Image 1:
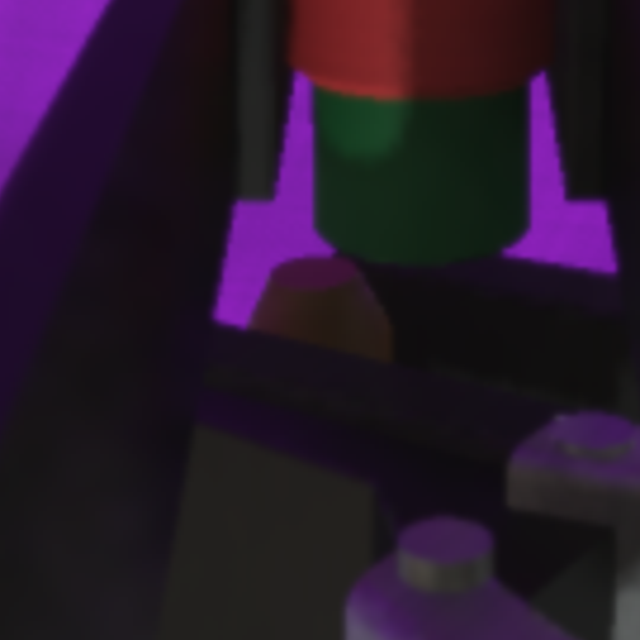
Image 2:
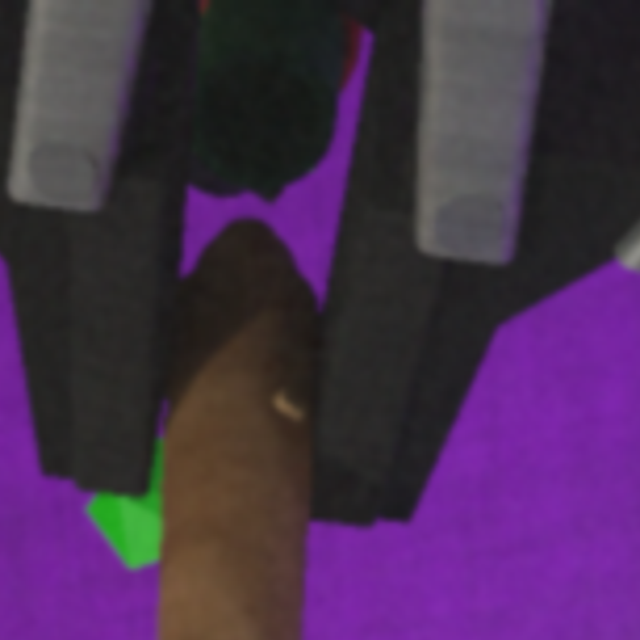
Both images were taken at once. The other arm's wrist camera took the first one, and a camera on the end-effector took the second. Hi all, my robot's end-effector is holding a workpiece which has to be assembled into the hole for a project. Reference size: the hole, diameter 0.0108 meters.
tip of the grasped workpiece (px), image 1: [313, 272]
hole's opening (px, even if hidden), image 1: [421, 230]
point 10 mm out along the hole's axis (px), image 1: [422, 381]
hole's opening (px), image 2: [260, 123]
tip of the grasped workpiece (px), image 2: [247, 243]
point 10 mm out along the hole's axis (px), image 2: [249, 201]
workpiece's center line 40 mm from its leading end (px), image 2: [231, 591]
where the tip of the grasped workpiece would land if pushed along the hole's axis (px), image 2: [251, 210]
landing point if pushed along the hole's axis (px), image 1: [312, 207]
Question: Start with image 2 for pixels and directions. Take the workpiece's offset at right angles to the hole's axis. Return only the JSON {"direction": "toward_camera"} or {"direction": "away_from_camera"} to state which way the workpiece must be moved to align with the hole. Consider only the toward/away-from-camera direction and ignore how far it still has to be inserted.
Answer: {"direction": "toward_camera"}
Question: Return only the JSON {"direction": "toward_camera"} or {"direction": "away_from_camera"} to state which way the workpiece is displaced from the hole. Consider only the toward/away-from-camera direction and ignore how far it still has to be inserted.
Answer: {"direction": "away_from_camera"}
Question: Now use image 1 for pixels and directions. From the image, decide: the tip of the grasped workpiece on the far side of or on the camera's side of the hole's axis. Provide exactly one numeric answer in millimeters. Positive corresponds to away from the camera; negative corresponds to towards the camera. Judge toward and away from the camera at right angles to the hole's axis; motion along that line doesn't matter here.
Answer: 5.0
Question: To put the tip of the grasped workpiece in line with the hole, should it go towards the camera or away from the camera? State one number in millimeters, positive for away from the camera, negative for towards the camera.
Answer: -5.0
